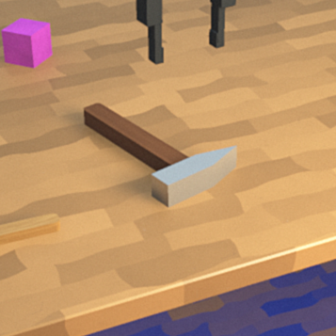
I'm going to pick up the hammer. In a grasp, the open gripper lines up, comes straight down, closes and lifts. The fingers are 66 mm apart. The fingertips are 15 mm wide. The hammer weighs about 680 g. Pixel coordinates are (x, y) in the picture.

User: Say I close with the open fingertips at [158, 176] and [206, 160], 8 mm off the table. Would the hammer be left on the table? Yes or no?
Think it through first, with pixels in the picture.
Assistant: Way in: clear.
The fingers overlap it by 14 mm from their tips.
Width at the pads: 27 mm
Once gripped, the pads press on it head-on.
Weight: about 680 g
Center of mass: [185, 172], 18 mm horizontally from the middle of where it's gripped
The pads can hold that.
Answer: No
